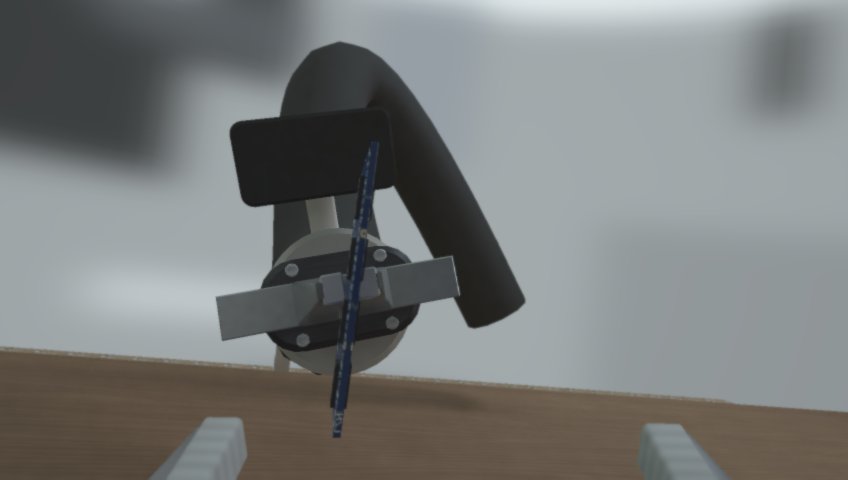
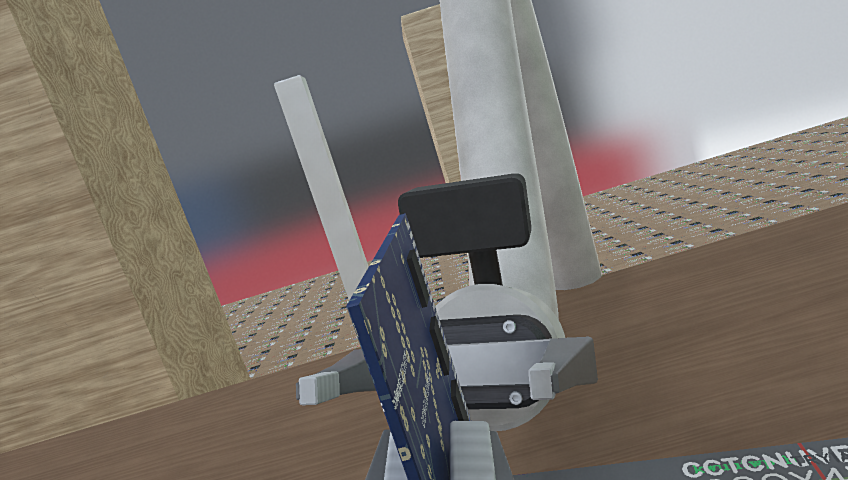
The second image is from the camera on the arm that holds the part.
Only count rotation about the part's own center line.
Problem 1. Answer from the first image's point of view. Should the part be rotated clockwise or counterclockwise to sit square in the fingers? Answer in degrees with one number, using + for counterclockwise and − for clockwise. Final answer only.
16.8
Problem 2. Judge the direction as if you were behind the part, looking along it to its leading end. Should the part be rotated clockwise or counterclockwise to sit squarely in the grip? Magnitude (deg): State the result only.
clockwise, 16.8 degrees
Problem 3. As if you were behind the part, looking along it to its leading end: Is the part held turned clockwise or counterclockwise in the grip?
counterclockwise
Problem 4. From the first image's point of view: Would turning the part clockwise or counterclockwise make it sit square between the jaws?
counterclockwise
